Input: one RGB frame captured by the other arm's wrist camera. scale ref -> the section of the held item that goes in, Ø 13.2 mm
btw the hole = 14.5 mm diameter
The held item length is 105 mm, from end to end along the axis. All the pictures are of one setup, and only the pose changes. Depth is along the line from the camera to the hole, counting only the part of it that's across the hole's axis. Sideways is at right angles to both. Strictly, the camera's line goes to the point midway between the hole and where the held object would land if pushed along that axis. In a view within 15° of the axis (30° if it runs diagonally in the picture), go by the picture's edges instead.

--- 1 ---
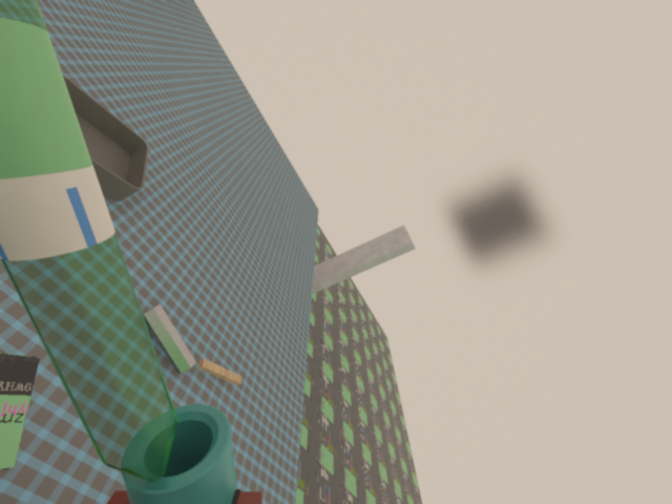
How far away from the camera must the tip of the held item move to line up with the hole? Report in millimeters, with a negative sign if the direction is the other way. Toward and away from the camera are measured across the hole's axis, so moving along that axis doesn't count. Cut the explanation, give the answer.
5.8
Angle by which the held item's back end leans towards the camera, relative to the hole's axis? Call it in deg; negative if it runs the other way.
0
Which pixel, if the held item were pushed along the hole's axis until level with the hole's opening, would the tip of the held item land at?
(156, 474)

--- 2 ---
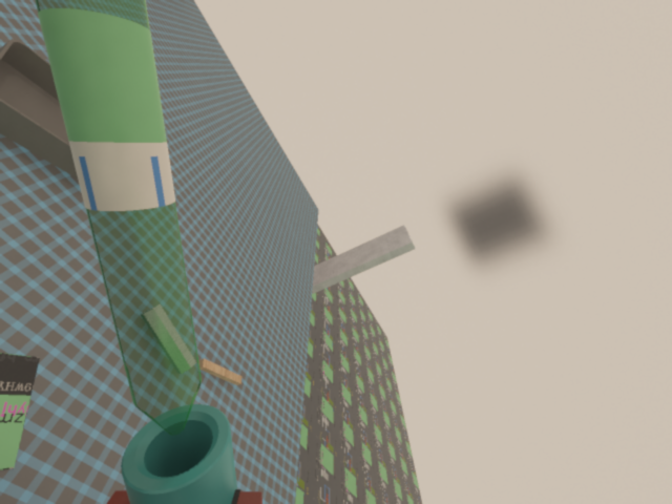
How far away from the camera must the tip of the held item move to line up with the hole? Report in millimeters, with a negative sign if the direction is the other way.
0.0
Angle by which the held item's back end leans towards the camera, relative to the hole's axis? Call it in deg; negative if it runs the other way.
0
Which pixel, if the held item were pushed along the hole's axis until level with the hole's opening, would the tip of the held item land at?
(178, 441)

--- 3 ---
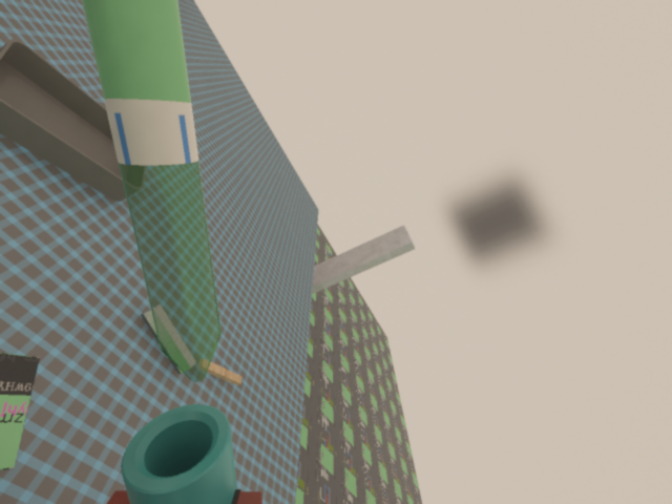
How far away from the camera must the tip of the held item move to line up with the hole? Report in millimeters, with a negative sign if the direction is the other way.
-6.9
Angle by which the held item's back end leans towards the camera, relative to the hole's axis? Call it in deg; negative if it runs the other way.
2
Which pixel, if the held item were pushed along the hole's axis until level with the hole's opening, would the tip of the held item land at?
(203, 409)

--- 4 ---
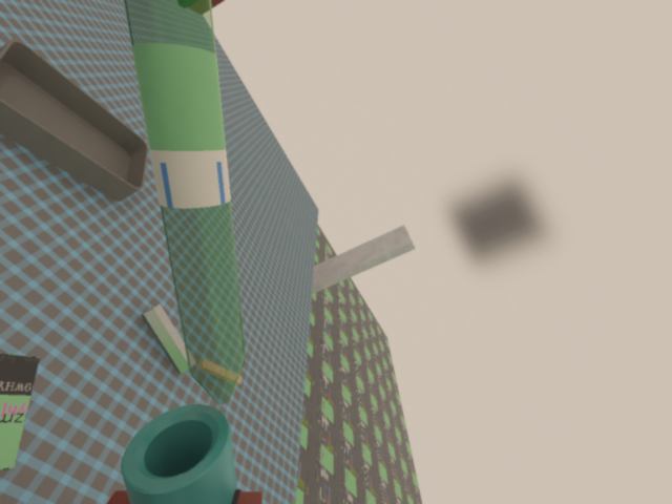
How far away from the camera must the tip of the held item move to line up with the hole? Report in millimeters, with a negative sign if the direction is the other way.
-5.8
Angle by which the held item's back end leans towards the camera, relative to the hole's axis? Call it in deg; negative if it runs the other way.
1
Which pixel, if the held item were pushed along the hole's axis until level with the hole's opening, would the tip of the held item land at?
(224, 406)

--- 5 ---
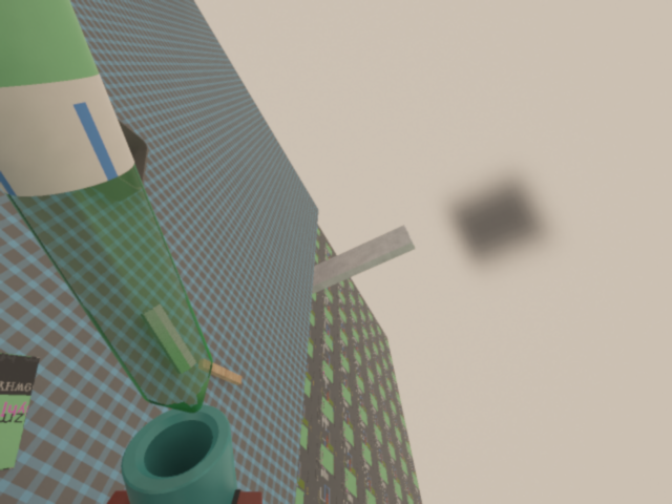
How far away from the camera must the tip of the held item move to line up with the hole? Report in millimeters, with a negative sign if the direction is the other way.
4.3
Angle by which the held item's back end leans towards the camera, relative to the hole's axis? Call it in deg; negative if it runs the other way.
12
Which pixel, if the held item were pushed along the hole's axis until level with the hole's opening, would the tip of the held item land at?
(201, 448)

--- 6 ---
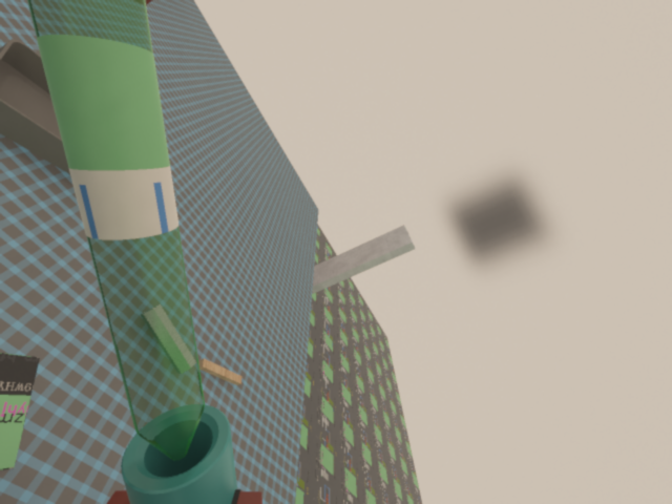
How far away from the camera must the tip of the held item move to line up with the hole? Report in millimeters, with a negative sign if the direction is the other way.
3.5
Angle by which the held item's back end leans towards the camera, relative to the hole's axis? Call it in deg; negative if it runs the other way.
0
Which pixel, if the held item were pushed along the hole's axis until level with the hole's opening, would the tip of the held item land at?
(179, 454)

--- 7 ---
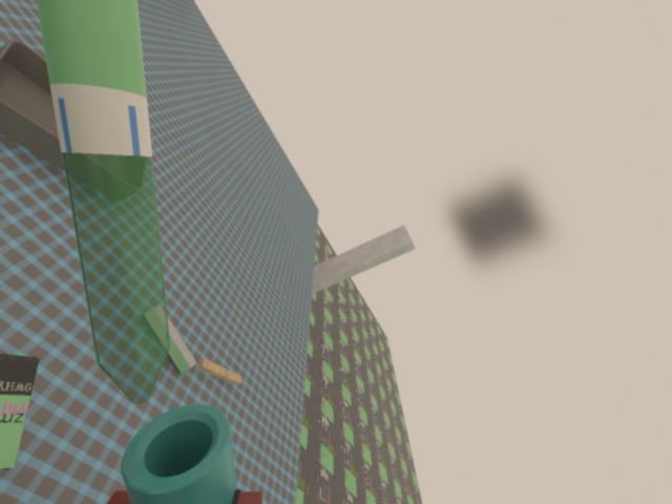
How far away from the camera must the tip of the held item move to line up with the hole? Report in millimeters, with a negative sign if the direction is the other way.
-4.6
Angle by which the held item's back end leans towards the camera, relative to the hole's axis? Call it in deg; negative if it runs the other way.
-3
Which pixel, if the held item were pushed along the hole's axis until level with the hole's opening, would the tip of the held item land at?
(150, 437)

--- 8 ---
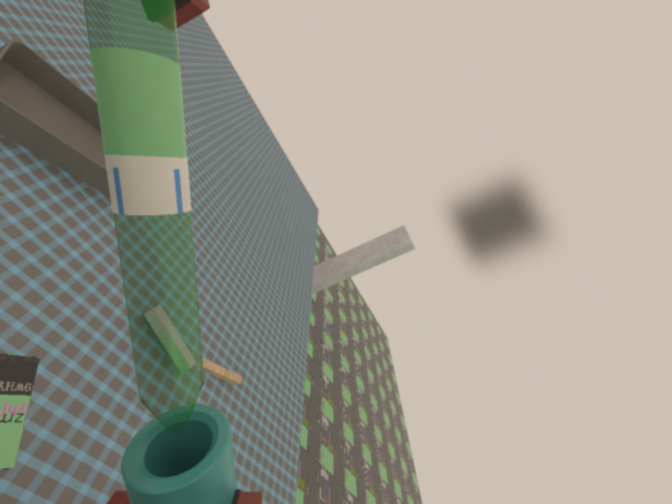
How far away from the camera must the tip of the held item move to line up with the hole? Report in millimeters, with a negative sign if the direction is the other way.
-2.4
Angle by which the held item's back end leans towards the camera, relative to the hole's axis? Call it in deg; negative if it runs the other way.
-4
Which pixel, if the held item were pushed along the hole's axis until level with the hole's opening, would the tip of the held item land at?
(178, 433)
